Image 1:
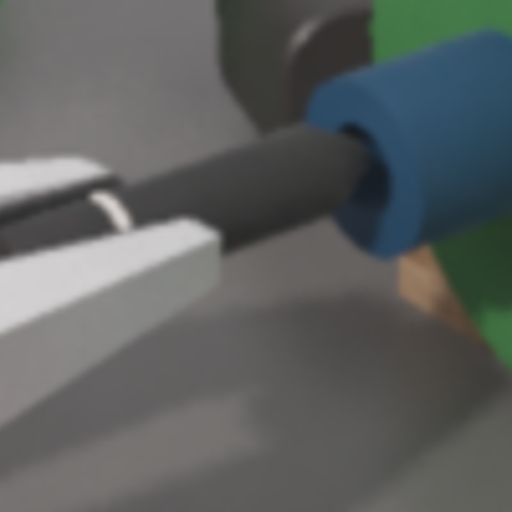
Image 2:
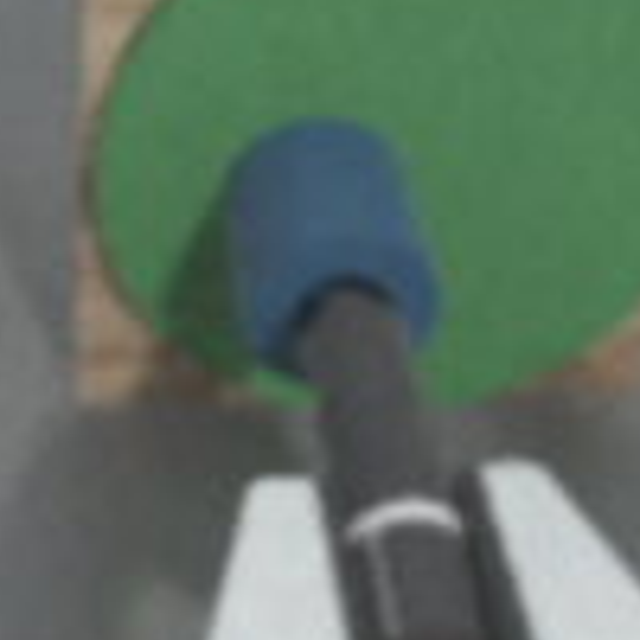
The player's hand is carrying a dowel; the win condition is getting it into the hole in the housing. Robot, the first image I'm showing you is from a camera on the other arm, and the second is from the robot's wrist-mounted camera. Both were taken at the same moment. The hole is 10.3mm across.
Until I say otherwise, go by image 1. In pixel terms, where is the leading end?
[360, 153]
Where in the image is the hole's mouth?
[361, 169]
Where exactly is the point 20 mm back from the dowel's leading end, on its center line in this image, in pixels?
[204, 210]
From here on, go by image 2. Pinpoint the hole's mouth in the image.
[342, 315]
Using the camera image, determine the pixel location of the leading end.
[345, 301]
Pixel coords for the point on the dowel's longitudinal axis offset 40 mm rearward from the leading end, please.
[419, 628]
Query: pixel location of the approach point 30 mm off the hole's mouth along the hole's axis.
[394, 548]
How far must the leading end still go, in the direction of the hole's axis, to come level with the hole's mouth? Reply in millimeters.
0 mm
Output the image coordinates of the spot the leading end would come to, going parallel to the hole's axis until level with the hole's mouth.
[345, 300]
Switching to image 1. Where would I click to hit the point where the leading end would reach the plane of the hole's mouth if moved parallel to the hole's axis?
[361, 153]
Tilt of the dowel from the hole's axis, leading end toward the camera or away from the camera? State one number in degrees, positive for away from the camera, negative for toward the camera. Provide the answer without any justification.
0
